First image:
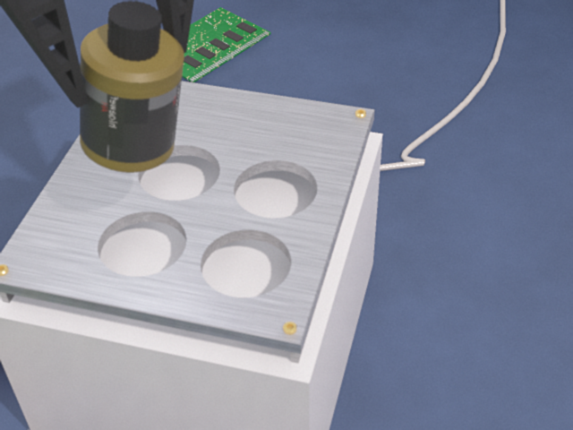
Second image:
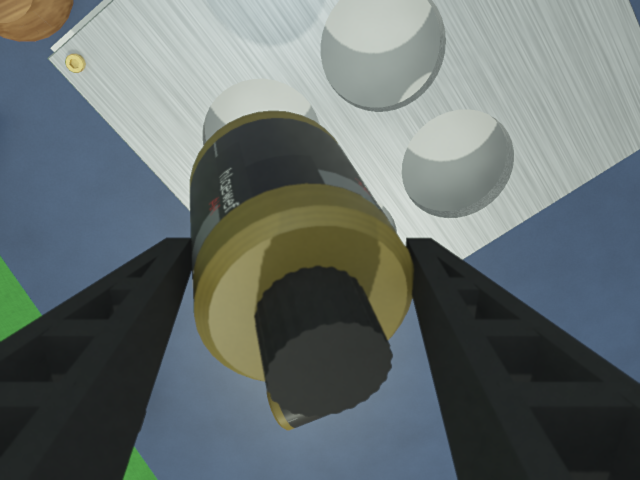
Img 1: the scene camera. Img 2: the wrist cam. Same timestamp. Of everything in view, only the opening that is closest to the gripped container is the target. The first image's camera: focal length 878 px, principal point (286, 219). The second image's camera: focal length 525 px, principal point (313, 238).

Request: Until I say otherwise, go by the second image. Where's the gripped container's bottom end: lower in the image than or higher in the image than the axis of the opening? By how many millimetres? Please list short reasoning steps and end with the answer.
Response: Leading end at (270, 184), opening at (262, 139)
Gap along the axis ≈ 47.3 mm
Pushed straight in, it lands at (273, 128)
Its miss has a component of 10.8 px up in the image
Scale that way ≈ 3.32 px/mm
Offset = 10.8 / 3.32 = 3.3 mm
Final answer: Higher, 3.3 mm
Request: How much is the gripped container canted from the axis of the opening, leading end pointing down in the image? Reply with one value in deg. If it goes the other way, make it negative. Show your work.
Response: Leading end at (270, 184)
50 mm back along its center line: (322, 345)
If it were straight, that would be at (262, 317)
The difference has a component of 34.7 px down in the image
At about 6.14 px/mm, that's 34.7 / 6.14 = 5.7 mm
Its rear end leans asin(5.7 / 50) = 7° that way, so its leading end points up in the image
Final answer: -7
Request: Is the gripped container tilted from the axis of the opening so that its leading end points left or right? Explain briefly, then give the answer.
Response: Leading end at (270, 184)
50 mm back along its center line: (322, 345)
If it were straight, that would be at (262, 317)
The difference has a component of 58.7 px right
At about 7.5 px/mm, that's 58.7 / 7.5 = 7.8 mm
Its rear end leans asin(7.8 / 50) = 9° that way, so its leading end points left
Final answer: Left
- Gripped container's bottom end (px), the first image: (127, 144)
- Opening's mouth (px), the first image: (142, 242)
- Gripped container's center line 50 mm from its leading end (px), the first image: (134, 28)
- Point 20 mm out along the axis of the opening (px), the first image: (135, 207)
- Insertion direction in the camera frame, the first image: [0.02, 0.70, 0.71]
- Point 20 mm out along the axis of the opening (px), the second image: (259, 160)
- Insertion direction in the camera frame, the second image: [-0.06, -0.44, 0.90]
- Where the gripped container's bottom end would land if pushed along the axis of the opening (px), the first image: (144, 234)
